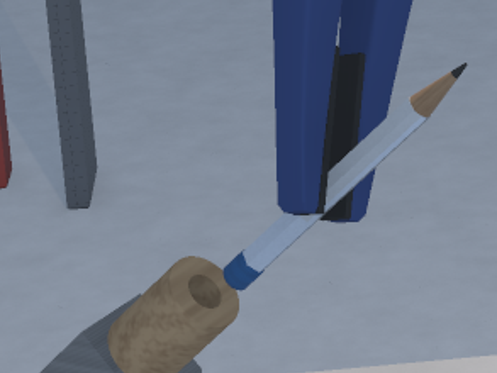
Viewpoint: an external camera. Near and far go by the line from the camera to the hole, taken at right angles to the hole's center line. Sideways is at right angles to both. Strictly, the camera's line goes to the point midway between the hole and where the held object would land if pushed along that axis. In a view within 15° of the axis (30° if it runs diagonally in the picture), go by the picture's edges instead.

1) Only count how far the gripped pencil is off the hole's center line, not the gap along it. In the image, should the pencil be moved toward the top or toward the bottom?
Top
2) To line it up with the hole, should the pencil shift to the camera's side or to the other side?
the camera's side
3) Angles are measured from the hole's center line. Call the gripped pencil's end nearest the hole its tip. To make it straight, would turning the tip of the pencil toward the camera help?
No
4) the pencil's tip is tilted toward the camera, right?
yes
